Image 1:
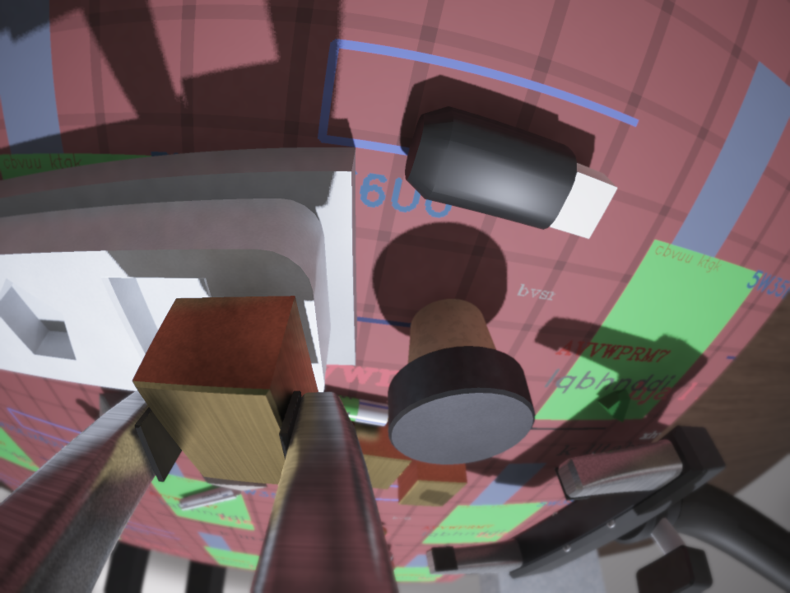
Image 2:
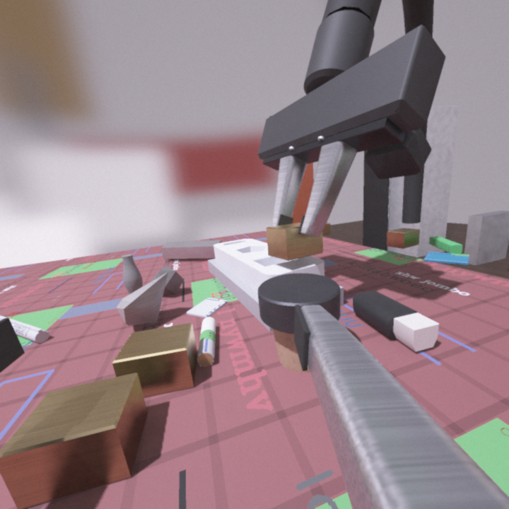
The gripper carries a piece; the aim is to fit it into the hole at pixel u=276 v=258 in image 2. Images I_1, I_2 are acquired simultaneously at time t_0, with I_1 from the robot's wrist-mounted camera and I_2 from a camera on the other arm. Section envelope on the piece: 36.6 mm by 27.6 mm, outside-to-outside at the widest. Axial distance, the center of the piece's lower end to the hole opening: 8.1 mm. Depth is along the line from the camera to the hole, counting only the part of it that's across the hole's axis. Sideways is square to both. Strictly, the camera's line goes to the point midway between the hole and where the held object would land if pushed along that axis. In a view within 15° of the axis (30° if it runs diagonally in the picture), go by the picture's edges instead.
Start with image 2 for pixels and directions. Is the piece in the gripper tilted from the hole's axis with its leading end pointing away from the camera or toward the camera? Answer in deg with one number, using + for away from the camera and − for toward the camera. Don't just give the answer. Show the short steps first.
If it were straight, the piece would be seen about 75° from end-on
It's seen about 77° from end-on
Its rear end leans 77 - 75 = 2° away from the camera, so its leading end points toward the camera
Answer: -2
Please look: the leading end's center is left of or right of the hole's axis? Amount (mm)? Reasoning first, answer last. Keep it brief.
Leading end at [295, 254], hole at [276, 258]
Gap along the axis ≈ 8.1 mm
Pushed straight in, it lands at [295, 263]
Its miss has a component of 18.9 px right
Scale that way ≈ 1.12 px/mm
Offset = 18.9 / 1.12 = 16.9 mm
Answer: right, 16.9 mm
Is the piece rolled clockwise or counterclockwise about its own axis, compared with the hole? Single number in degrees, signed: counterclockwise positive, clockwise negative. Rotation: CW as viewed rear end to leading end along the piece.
+4
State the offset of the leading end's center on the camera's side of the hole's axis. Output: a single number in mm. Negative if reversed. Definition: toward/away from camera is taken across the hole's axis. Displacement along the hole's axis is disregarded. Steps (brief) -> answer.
Image 2: leading end at [295, 254], hole at [276, 258]
Image 1: leading end at [254, 354], hole at [172, 335]
Let g be the gap along the axis, d the offset away from image 2's camera, and s the offset to the right in image 2
s ≈ 16.9 mm
In image 2 it looks 2.1 mm out along the axis: 0.96 g + 0.26 d - 0.01 s = 2.1
In image 1 it looks 19.4 mm across the axis (right is positive): -1.0 d - 0.08 s = 19.4
Solving: g = 8.0 mm, d = -20.8 mm
Answer: +20.8
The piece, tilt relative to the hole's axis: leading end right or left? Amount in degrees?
left, 1°
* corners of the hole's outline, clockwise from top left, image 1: [105, 280], [202, 282], [236, 381], [153, 374]
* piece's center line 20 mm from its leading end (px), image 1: [233, 425]
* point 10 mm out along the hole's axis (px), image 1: [160, 363]
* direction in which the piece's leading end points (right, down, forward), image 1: [0.00, -0.64, 0.77]
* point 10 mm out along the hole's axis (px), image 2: [275, 248]
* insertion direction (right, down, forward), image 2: [0.10, 0.97, 0.24]
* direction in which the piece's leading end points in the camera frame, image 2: [0.08, 0.98, 0.21]
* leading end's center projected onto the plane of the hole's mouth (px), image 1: [261, 329]
